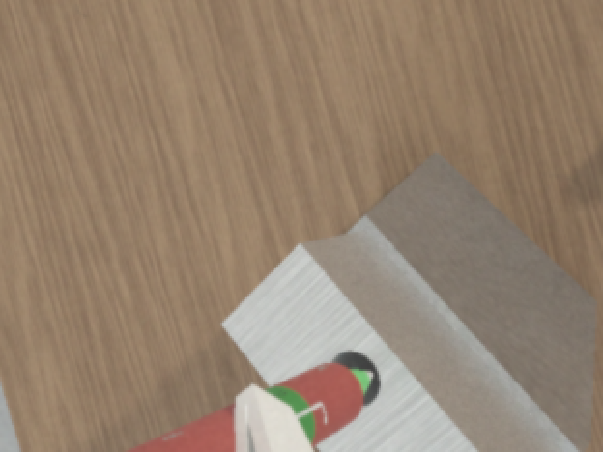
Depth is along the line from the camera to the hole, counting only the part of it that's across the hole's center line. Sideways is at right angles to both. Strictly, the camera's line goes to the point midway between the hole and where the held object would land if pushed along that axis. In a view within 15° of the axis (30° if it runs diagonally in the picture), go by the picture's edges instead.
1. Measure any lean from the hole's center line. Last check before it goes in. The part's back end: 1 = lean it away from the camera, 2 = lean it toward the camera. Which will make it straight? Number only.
1
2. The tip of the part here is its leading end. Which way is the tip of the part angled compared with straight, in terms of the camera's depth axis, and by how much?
Away from the camera, 4°
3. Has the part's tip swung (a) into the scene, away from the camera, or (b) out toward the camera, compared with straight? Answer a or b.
a
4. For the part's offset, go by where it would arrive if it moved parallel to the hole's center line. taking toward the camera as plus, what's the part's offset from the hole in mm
+7.3 mm
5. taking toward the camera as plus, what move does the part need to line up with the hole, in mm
-7.3 mm
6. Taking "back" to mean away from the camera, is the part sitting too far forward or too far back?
too far forward
